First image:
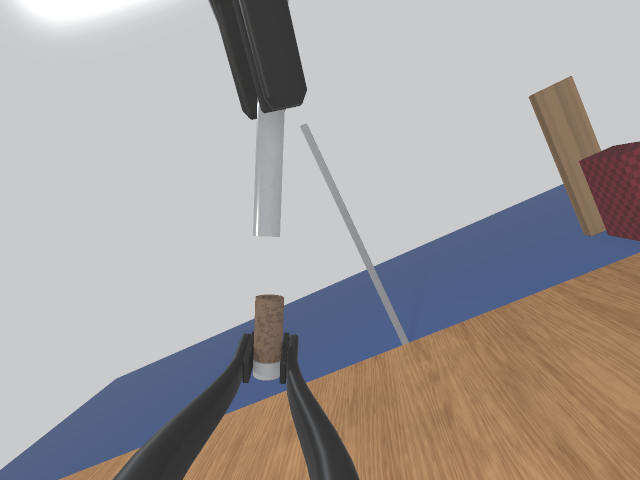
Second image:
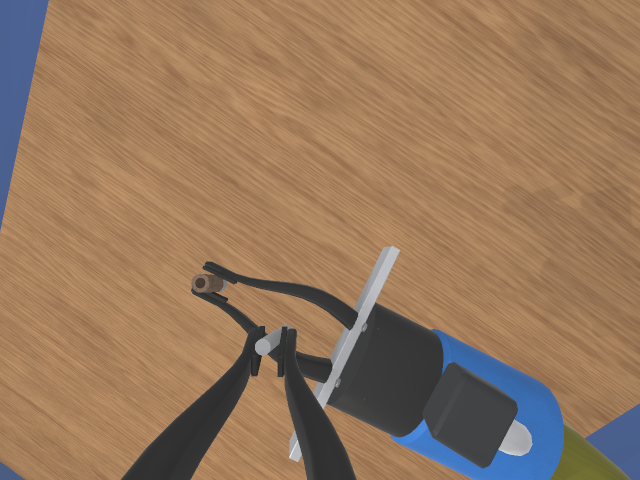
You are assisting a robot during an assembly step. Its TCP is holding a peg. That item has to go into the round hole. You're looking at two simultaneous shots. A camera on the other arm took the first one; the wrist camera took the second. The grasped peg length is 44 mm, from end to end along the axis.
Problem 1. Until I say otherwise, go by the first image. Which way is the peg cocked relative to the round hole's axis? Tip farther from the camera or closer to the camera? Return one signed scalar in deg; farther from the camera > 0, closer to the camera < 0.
0
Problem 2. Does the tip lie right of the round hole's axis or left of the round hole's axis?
left
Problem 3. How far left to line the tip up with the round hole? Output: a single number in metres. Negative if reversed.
-0.001
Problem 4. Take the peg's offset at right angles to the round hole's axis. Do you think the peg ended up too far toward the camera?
Yes
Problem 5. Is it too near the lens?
Yes
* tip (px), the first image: x=266, y=236
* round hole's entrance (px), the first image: x=269, y=297
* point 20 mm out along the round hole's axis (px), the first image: x=271, y=239
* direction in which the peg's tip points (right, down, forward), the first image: [-0.04, 1.00, 0.03]
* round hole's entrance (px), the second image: x=200, y=283
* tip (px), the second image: x=286, y=330
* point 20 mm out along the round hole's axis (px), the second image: x=182, y=282
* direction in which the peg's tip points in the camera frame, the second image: [0.08, 0.13, 0.99]
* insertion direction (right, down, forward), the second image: [0.08, 0.13, 0.99]
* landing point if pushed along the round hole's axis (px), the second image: x=294, y=325
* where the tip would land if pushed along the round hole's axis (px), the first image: x=262, y=352
